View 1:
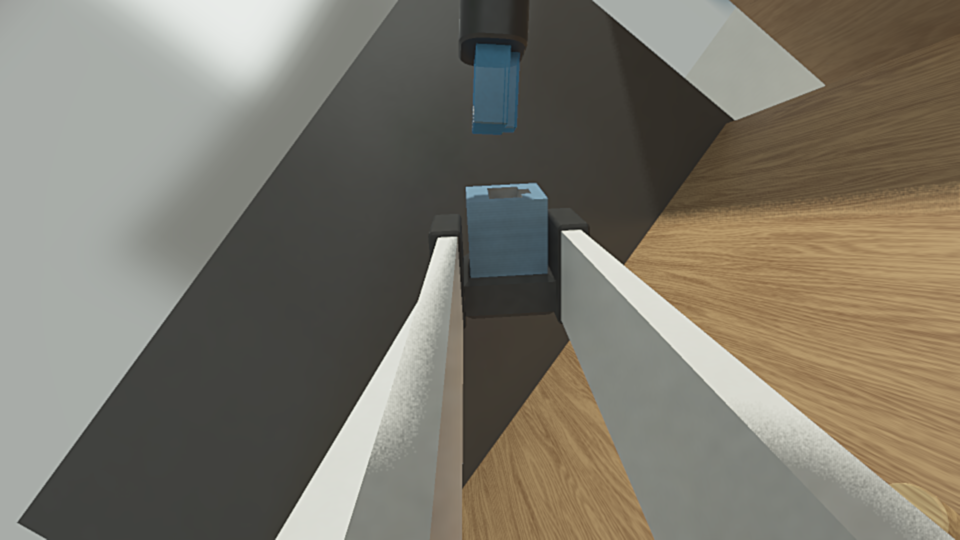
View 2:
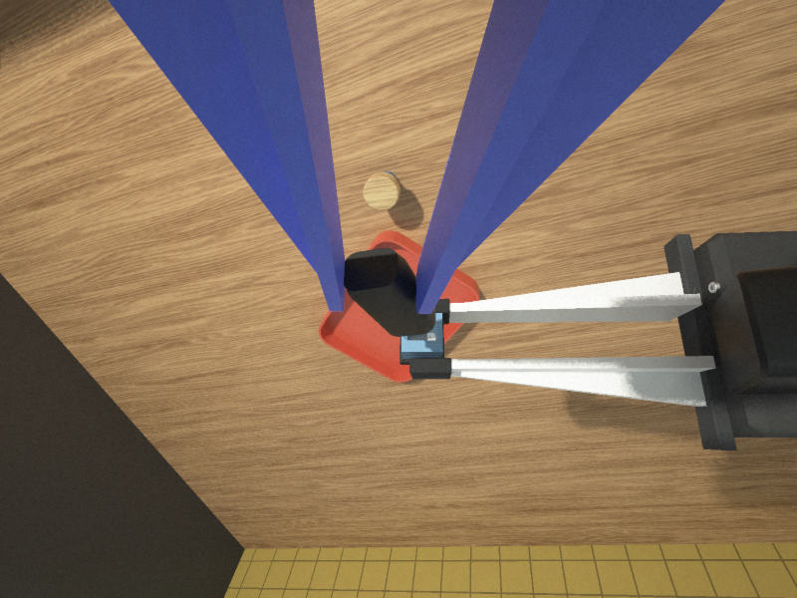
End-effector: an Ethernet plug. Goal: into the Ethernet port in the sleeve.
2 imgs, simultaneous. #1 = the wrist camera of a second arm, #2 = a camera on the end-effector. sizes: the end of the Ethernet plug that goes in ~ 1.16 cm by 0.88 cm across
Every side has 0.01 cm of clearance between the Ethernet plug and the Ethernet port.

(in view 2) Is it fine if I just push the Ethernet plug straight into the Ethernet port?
No. Tilt the Ethernet plug's tail end 15° right and 5° down in the image, pivoting on its tip. Shift the Ethernet plug 2.7 mm up in the image. Then push it straight in.
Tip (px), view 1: (488, 129)
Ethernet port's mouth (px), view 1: (503, 192)
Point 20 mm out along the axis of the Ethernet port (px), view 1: (500, 93)
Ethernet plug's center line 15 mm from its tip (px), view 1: (491, 54)
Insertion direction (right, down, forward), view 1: [0.05, 0.94, 0.35]
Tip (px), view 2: (422, 331)
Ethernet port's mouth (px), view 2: (421, 332)
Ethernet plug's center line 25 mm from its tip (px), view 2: (402, 307)
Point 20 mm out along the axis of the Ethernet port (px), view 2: (422, 319)
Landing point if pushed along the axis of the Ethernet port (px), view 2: (421, 338)
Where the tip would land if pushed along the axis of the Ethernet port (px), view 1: (491, 193)
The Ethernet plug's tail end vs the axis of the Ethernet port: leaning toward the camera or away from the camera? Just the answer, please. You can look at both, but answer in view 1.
Away
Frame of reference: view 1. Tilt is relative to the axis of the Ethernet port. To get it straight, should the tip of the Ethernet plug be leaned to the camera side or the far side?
Lean it 16° to the far side.
